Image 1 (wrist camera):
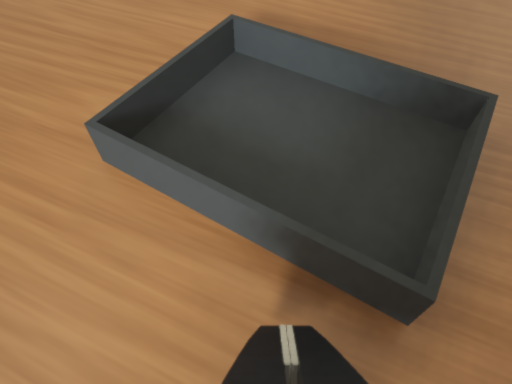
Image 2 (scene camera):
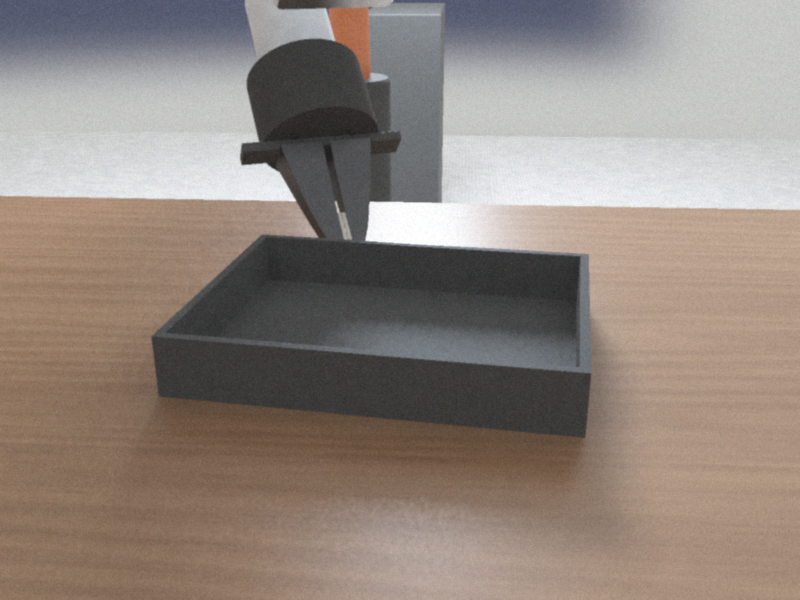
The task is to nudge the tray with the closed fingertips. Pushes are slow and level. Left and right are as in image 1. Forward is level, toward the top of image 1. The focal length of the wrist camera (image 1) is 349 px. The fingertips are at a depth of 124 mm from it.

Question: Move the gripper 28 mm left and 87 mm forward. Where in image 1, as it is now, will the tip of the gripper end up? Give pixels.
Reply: [222, 156]

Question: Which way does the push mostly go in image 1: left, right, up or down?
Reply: up

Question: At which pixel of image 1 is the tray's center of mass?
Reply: [295, 136]

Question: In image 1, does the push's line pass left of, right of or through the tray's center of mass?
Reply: Left of it

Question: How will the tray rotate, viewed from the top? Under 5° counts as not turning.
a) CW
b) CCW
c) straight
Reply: a
